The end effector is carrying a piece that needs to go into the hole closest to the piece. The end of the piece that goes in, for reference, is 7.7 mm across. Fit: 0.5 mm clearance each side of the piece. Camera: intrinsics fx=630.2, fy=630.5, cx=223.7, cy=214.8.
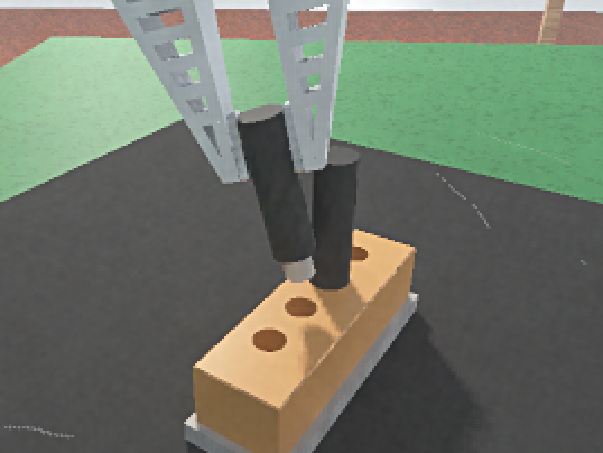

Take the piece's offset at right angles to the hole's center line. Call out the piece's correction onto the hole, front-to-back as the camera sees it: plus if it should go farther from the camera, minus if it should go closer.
-3 mm
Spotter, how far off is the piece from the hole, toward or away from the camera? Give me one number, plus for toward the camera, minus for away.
-3 mm
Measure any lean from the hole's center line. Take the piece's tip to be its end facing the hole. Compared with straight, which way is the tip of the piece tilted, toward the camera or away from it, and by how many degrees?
Toward the camera, 2.1°
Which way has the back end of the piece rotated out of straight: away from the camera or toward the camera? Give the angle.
Away from the camera, 2.1°
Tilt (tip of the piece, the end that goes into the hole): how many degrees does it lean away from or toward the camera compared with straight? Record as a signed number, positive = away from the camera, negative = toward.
-2.1°
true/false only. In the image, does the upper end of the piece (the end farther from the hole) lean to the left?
true
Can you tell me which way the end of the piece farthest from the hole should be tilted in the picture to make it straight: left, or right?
Right
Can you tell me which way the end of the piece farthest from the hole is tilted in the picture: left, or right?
Left
